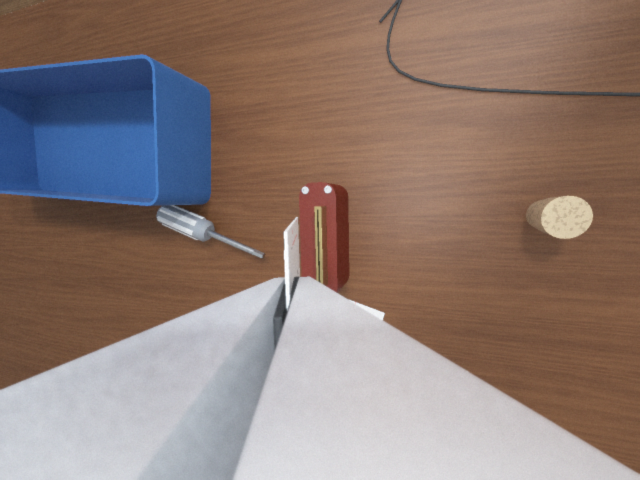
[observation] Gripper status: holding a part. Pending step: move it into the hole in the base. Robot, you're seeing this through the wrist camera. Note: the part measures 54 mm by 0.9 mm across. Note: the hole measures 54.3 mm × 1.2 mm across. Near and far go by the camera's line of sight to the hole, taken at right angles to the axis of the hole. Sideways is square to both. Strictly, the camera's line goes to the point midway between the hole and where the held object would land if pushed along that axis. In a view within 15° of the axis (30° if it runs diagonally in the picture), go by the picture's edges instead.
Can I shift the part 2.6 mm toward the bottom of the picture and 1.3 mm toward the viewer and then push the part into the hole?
No. That move goes the wrong way. Tilt the part's tail end 9 degrees toward the top of the picture and 18 degrees away from the viewer, pivoting on its leading end. Shift the part 2.6 mm toward the top of the picture and 1.3 mm toward the viewer. Then push it straight in.
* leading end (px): [298, 263]
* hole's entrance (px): [318, 248]
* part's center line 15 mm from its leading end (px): [297, 268]
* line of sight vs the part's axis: 12 degrees
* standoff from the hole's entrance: 36.6 mm
